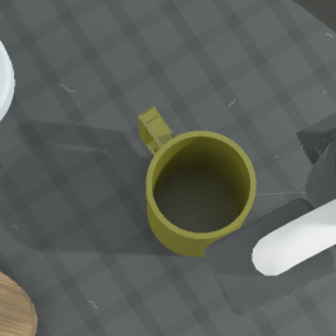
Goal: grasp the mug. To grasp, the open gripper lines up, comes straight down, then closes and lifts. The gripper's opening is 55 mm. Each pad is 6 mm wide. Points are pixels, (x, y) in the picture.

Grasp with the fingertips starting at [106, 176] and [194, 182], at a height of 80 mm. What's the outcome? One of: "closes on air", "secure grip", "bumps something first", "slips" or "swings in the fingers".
secure grip
